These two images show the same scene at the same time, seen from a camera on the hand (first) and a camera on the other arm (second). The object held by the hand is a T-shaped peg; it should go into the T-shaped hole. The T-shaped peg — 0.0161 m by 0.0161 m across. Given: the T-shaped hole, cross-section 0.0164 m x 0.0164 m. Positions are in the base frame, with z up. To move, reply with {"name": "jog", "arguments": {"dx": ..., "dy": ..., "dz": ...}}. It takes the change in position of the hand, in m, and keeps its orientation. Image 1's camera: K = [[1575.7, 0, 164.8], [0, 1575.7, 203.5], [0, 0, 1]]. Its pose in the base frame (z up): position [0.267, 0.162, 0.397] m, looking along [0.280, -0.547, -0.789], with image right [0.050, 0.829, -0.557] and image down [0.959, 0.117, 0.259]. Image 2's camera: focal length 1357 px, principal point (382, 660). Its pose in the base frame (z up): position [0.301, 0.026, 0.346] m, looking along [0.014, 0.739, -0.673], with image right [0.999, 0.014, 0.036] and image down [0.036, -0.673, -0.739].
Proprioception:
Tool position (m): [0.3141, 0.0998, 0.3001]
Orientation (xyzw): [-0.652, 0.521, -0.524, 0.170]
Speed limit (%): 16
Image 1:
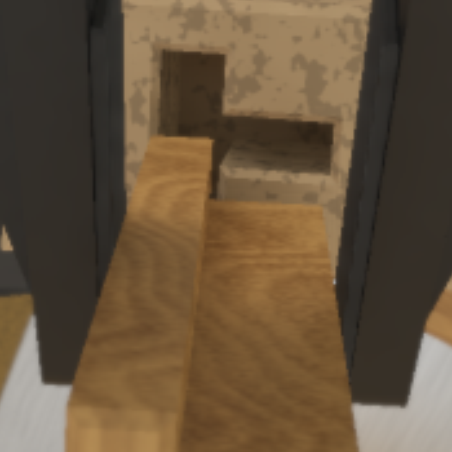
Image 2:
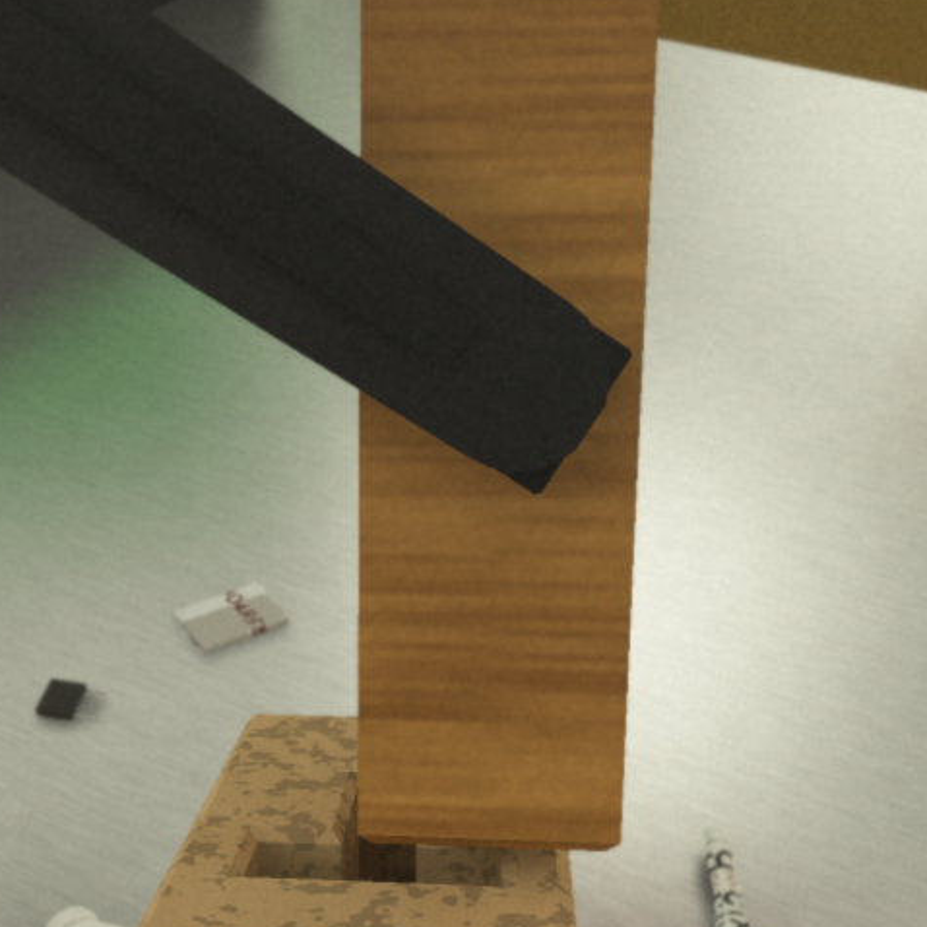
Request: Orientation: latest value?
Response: [-0.652, 0.521, -0.524, 0.170]

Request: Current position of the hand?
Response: [0.3141, 0.0998, 0.3001]
